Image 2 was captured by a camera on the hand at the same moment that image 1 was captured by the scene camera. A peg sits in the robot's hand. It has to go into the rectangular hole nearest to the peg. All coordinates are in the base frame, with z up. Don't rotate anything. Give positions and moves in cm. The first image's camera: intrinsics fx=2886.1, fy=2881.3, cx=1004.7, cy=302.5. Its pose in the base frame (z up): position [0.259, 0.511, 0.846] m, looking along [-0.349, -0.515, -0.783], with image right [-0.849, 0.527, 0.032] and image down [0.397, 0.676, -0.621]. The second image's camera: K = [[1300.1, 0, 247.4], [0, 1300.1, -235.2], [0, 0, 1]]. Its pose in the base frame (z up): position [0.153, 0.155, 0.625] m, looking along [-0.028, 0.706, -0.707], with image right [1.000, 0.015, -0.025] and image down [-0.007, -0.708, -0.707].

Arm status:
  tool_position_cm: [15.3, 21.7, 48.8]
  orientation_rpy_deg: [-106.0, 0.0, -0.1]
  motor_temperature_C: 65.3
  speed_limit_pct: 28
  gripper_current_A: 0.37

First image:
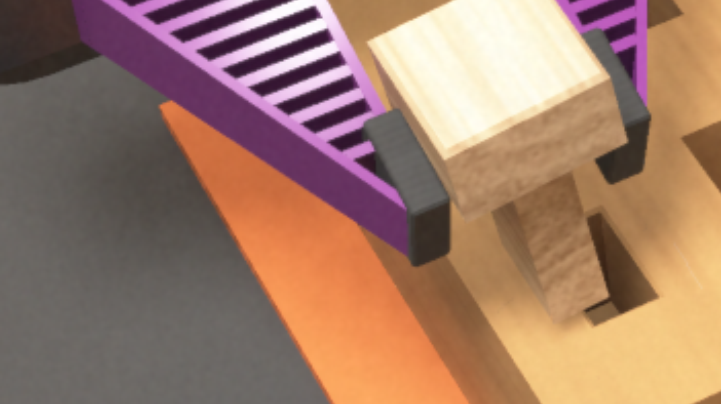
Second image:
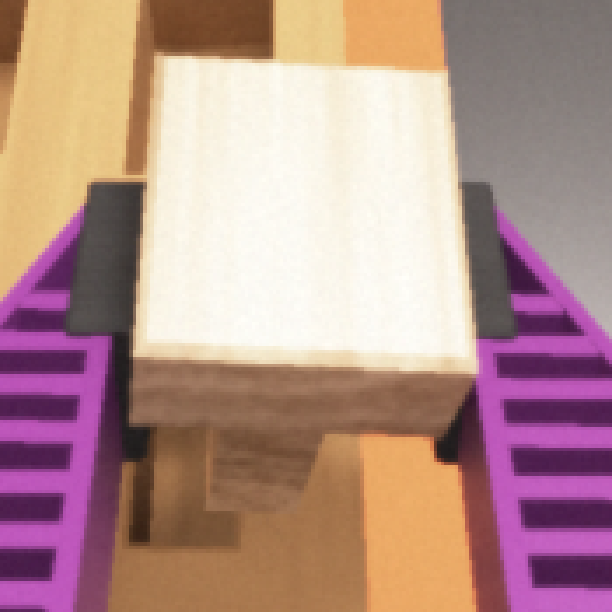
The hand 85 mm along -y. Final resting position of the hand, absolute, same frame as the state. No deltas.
[15.3, 13.2, 48.8]
